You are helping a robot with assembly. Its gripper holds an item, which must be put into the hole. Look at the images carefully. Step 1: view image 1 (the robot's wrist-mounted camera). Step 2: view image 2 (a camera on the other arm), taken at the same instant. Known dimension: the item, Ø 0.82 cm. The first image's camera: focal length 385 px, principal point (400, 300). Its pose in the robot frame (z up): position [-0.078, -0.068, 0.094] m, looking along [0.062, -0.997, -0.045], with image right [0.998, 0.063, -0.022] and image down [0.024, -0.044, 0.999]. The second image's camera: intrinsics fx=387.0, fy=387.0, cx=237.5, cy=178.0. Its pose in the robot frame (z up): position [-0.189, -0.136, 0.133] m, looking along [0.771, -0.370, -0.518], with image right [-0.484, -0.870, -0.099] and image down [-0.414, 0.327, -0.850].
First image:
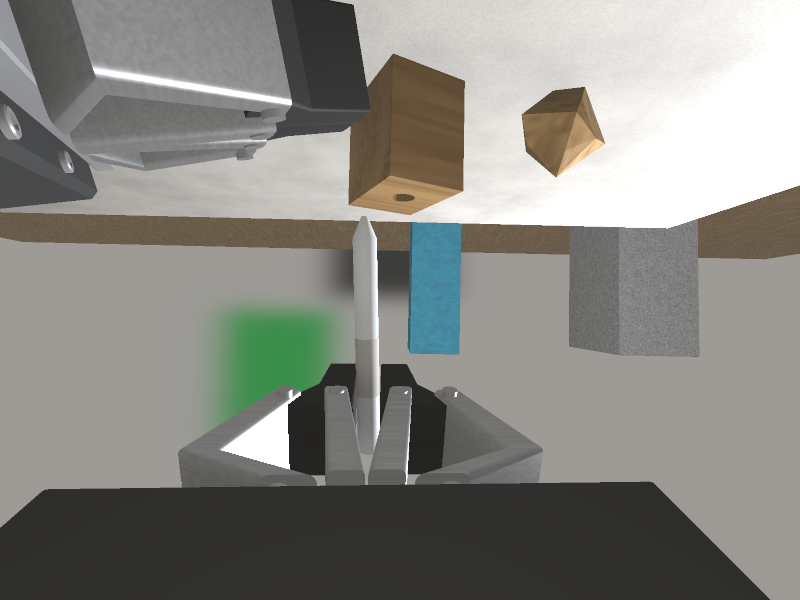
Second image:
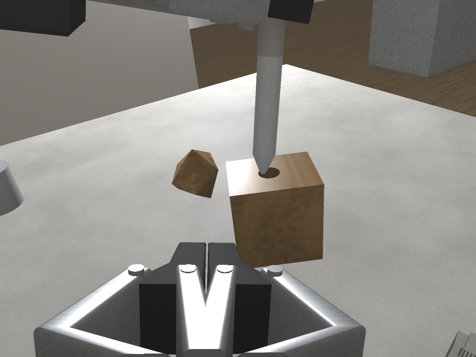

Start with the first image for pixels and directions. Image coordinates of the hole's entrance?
(402, 197)
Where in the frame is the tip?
(364, 216)
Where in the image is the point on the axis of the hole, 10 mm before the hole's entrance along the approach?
(402, 224)
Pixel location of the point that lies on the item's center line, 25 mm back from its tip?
(365, 290)
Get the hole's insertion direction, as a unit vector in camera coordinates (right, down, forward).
[0.02, -1.00, 0.05]
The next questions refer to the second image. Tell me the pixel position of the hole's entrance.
(268, 172)
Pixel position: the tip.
(262, 172)
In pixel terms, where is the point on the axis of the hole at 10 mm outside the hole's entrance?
(267, 151)
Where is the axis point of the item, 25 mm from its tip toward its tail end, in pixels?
(267, 105)
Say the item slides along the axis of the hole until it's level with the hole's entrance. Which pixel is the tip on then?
(264, 196)
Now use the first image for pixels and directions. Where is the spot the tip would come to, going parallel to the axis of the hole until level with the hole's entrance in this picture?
(365, 186)
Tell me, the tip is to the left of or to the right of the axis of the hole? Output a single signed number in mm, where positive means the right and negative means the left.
-13.3
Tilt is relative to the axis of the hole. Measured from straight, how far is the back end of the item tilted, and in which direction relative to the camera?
10°, away from the camera
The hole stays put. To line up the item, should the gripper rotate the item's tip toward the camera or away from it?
Rotate the tip 10° away from the camera.
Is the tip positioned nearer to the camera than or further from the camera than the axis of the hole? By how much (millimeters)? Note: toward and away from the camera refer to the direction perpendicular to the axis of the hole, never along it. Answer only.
11.0 mm nearer
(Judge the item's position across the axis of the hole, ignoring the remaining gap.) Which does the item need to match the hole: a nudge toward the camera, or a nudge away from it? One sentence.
It needs a nudge away from the camera.
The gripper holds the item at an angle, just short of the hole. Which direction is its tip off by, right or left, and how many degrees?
Left, 2 degrees
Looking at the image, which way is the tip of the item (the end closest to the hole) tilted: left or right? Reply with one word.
left
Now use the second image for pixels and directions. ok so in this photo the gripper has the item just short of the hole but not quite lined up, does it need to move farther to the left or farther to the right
farther to the right
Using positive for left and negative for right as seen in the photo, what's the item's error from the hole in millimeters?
+2.4 mm
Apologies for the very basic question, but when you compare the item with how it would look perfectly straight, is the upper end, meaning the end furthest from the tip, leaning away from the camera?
Yes
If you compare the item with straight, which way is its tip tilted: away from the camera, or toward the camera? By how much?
Toward the camera, 7 degrees
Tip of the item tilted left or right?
Left
